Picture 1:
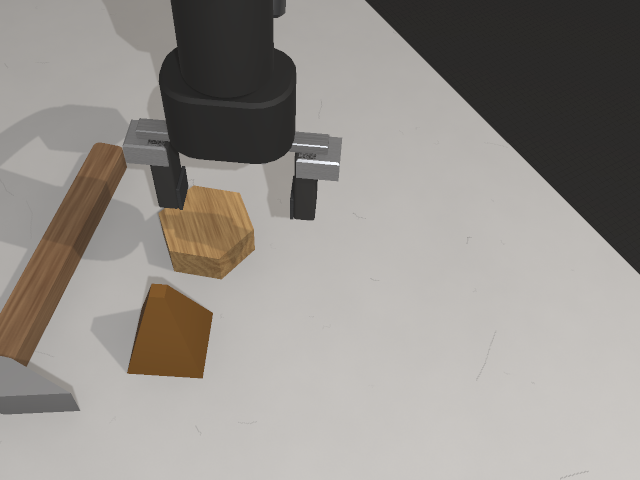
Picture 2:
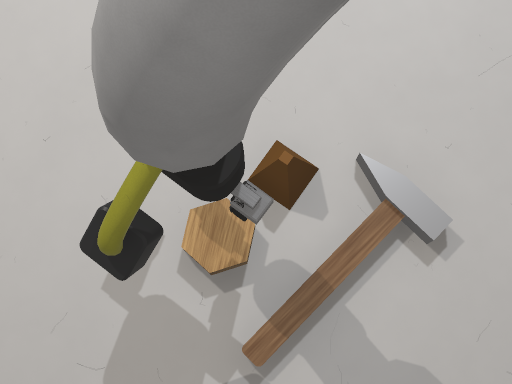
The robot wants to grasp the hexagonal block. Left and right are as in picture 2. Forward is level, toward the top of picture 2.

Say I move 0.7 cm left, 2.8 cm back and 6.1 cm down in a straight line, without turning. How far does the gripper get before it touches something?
About 5.5 cm
